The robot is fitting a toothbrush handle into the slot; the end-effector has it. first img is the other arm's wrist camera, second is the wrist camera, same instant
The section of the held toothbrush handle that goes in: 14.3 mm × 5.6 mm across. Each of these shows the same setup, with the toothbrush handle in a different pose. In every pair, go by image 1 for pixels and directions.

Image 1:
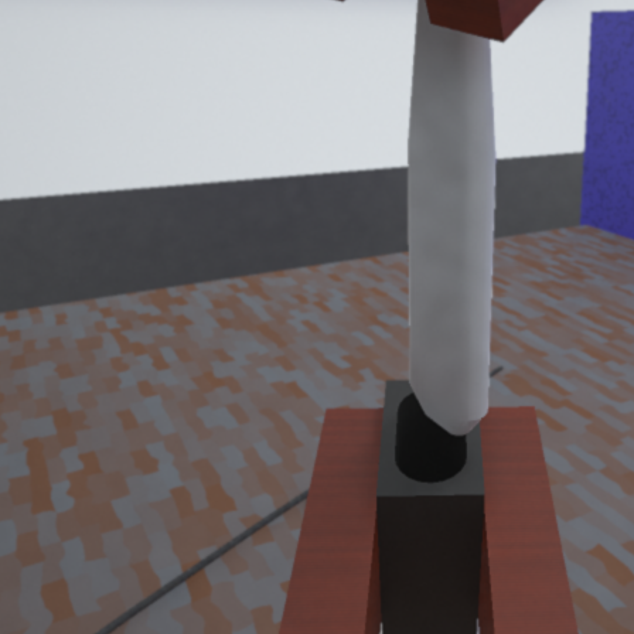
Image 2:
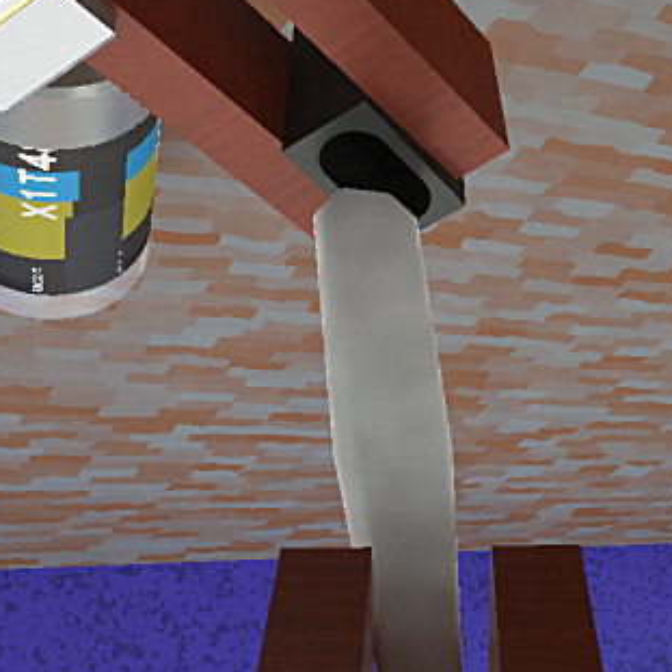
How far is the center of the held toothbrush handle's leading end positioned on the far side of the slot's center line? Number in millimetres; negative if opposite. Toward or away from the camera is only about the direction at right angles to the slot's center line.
+0.2
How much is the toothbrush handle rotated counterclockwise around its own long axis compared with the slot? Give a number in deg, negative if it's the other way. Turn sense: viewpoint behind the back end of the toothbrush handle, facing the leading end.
+37
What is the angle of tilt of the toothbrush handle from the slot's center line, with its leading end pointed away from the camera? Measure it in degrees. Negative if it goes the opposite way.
-9
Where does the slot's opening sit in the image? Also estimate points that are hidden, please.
(431, 432)
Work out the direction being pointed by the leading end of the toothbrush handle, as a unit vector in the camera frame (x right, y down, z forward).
[-0.03, 0.94, 0.34]

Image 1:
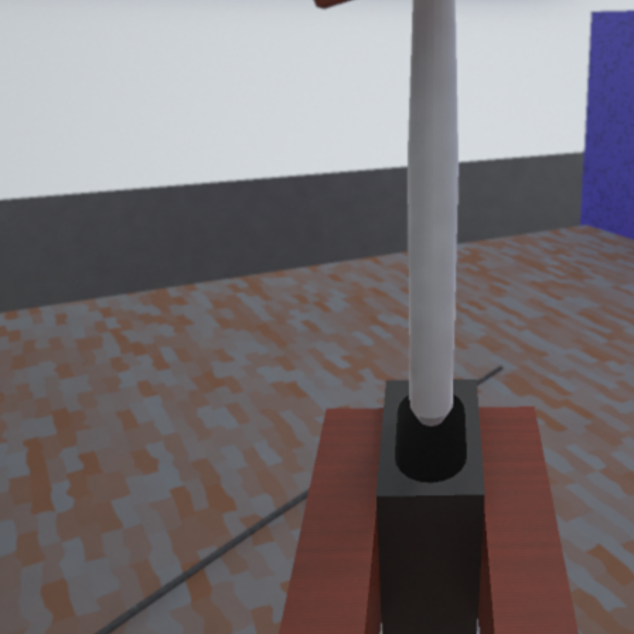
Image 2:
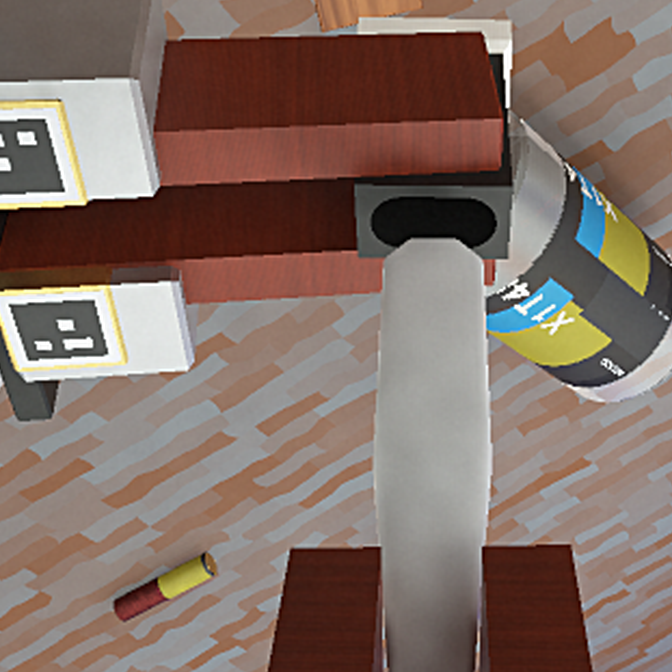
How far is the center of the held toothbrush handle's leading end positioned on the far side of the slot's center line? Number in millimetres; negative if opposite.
0.0
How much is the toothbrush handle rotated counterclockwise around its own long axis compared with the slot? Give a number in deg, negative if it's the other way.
0
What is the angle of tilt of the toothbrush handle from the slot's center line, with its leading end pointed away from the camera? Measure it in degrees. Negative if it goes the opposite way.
0
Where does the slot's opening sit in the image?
(431, 432)
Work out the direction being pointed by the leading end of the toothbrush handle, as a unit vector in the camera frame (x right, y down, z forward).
[-0.04, 0.87, 0.48]

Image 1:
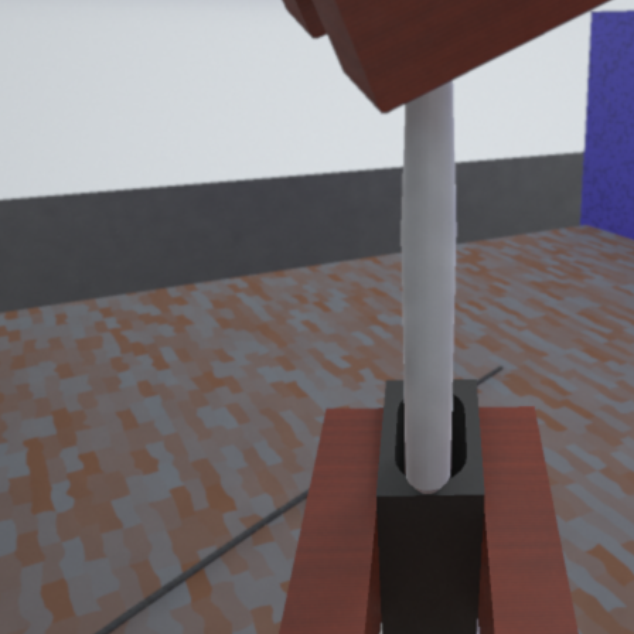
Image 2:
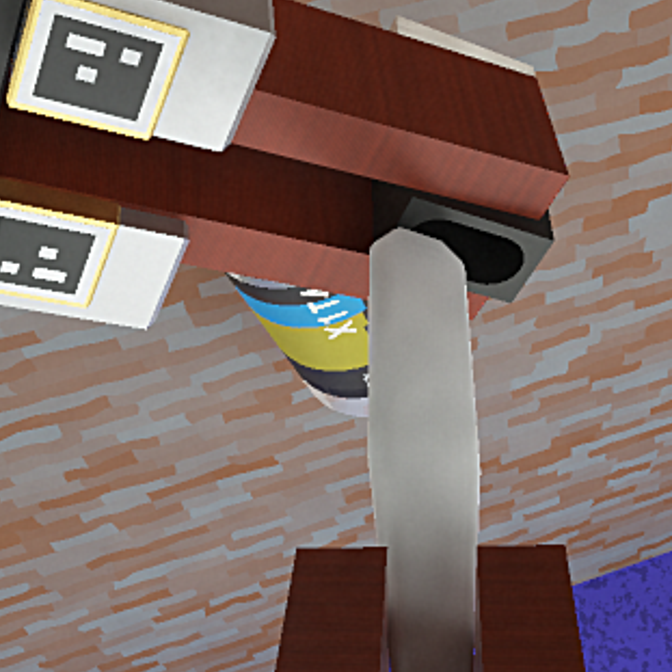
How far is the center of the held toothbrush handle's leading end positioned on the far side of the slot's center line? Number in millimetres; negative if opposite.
-7.8
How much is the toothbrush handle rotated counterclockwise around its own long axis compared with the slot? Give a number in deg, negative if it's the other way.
-1
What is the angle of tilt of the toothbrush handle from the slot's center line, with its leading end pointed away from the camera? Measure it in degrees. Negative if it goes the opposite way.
+1
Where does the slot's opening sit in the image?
(431, 432)
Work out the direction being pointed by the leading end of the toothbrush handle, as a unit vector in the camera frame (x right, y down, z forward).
[-0.04, 0.86, 0.51]
